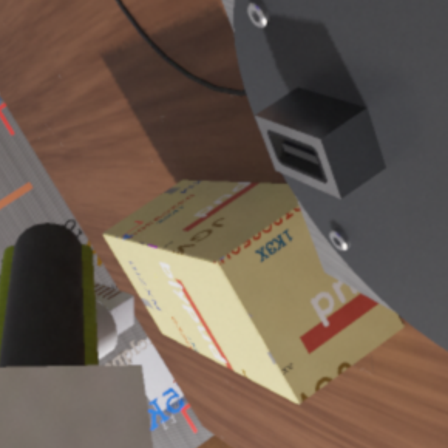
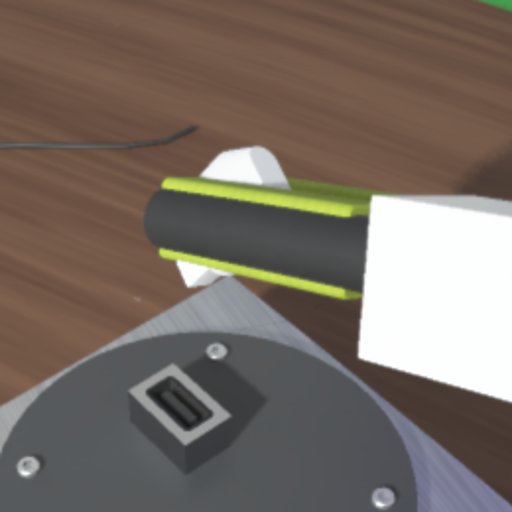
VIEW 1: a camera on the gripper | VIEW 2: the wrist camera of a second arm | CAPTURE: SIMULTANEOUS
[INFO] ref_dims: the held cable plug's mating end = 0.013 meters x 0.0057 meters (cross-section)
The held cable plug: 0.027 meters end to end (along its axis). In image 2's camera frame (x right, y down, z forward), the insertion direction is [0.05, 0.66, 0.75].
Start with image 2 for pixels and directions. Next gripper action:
Tilt the held cable plug's tail end 33° left and 11° to the far side, pivoting on its tip. Roll it 9° counterclockwise, as seen from its tail end. Shift the held cable plug 2 mm left and 3 mm to the far side. Then guide it straight in.
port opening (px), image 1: (296, 155)
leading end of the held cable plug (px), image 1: (104, 298)
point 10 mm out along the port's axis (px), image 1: (253, 184)
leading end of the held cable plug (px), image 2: (185, 256)
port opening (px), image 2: (179, 403)
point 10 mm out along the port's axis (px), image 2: (178, 372)
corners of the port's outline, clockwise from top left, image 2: (148, 392), (171, 378), (210, 414), (187, 428)
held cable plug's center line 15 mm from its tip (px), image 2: (230, 213)
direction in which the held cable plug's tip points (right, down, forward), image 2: [-0.51, 0.44, 0.74]
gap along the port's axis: 45 mm
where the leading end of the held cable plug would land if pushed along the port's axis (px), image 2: (188, 412)
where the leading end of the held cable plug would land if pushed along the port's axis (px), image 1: (307, 160)

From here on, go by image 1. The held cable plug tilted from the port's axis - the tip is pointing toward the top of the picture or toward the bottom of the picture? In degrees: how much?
2° down
